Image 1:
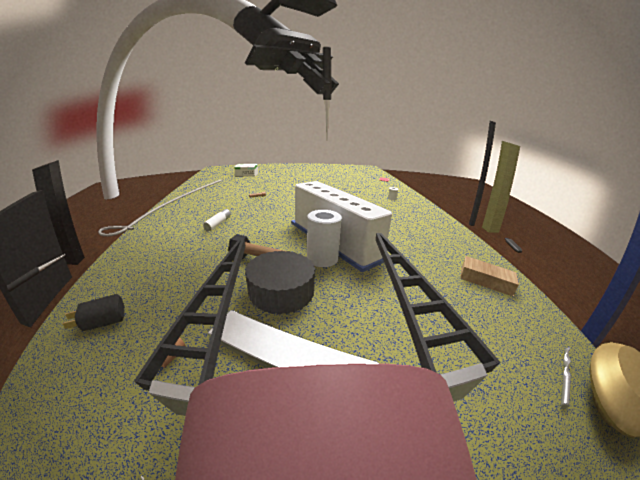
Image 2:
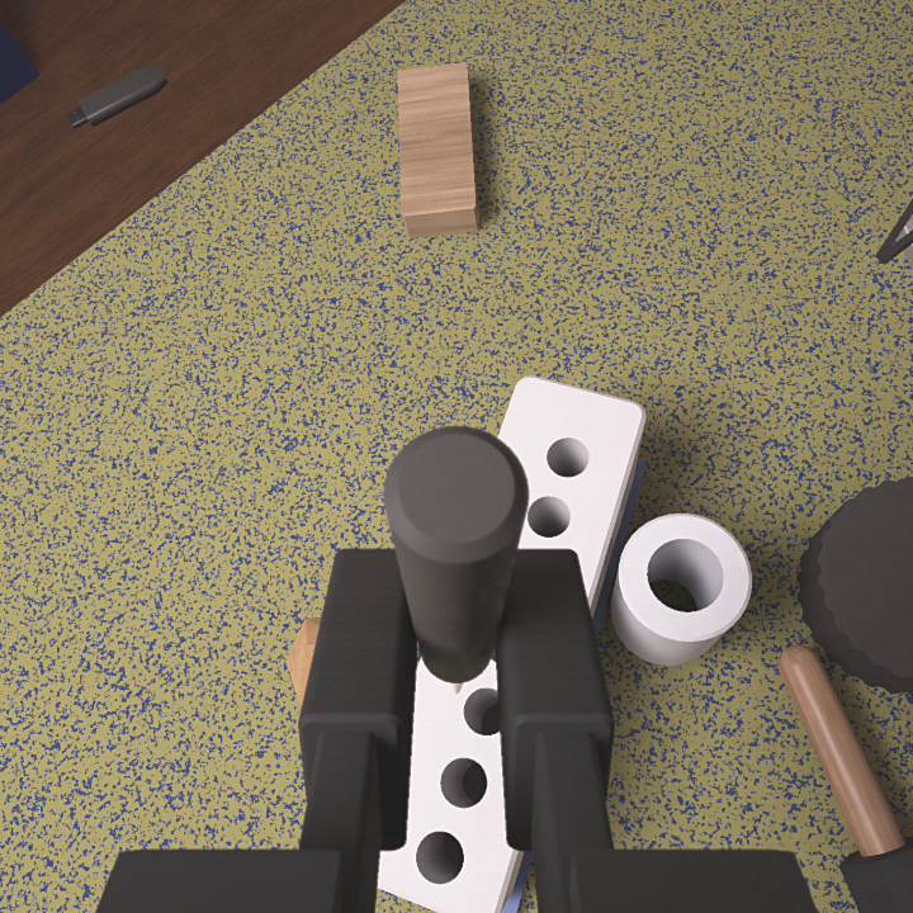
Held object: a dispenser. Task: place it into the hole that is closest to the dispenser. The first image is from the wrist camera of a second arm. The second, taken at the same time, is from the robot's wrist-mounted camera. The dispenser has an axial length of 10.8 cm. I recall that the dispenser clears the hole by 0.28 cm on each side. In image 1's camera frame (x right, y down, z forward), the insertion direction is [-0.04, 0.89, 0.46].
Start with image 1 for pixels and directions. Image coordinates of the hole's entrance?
(325, 191)
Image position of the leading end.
(327, 140)
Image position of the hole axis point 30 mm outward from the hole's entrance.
(326, 166)
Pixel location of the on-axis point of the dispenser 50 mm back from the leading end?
(327, 97)
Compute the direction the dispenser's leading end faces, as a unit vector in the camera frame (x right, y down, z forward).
[0.01, 0.83, 0.56]
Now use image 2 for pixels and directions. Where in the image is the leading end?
(456, 691)
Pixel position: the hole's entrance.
(486, 711)
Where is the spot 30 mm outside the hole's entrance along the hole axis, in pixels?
(473, 700)
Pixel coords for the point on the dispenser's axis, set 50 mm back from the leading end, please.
(456, 643)
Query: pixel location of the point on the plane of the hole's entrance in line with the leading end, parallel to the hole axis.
(486, 715)
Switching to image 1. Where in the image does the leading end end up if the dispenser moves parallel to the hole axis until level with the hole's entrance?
(324, 191)
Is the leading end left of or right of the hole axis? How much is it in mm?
Left, 1 mm
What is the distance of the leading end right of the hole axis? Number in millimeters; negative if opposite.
-1
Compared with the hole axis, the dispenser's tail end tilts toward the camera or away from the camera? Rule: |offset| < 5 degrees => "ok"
Toward
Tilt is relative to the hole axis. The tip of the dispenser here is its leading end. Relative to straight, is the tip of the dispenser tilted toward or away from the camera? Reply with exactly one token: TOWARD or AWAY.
AWAY
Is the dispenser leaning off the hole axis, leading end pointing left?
No
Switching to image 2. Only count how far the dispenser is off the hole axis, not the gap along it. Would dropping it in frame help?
No
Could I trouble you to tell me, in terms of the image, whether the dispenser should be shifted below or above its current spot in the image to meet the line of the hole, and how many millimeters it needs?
Above, 1 mm
